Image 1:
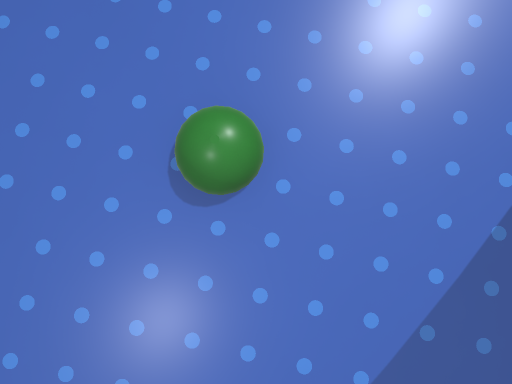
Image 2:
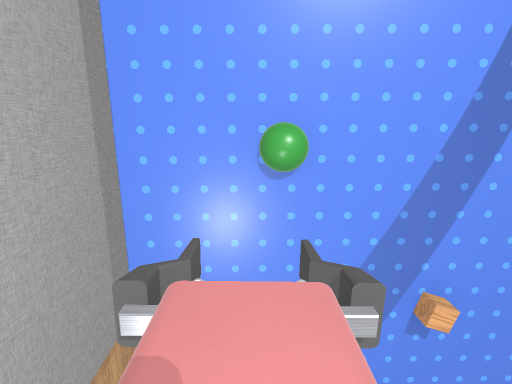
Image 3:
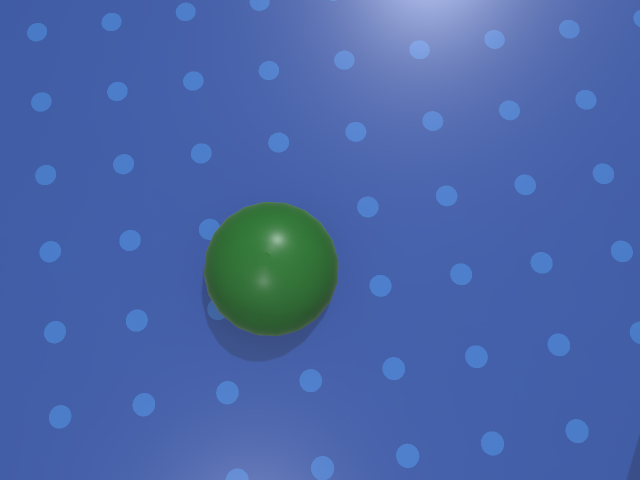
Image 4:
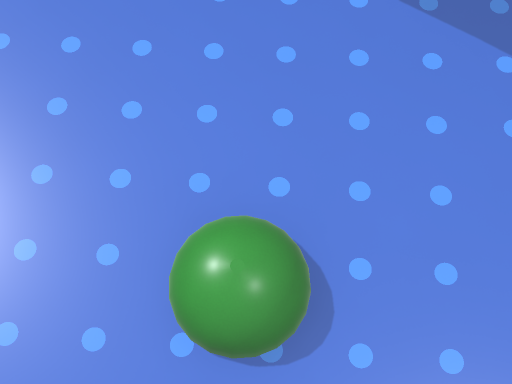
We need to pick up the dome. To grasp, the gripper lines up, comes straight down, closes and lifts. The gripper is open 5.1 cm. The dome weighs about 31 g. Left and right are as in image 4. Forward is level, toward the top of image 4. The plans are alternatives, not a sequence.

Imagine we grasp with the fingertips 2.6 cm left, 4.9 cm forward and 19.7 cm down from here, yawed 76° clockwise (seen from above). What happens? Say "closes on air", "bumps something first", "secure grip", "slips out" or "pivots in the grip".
bumps something first

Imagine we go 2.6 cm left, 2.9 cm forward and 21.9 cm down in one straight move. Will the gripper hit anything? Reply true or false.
true

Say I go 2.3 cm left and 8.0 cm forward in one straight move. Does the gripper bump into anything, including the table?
No

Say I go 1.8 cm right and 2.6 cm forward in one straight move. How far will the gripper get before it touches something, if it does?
All the way
